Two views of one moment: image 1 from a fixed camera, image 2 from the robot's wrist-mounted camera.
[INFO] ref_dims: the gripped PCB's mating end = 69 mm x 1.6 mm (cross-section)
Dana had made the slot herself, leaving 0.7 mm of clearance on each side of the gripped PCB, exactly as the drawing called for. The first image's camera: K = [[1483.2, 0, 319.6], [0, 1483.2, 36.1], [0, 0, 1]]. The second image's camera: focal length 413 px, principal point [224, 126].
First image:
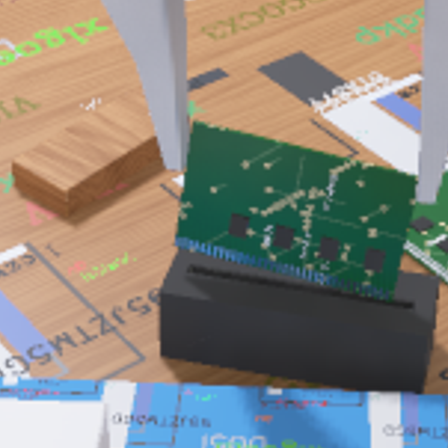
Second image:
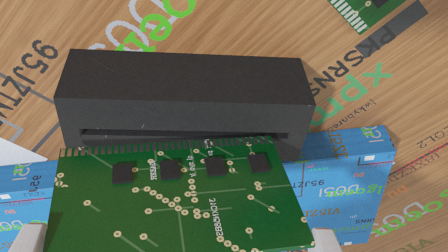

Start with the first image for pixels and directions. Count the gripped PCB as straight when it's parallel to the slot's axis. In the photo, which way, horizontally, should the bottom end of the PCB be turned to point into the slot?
Right

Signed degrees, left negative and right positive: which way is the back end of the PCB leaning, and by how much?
+7°

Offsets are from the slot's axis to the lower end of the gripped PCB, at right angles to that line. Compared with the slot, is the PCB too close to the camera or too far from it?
Too far

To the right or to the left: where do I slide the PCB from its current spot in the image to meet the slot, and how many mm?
To the right, 5.6 mm

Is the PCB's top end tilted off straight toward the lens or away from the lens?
Away from the lens, 4 degrees.
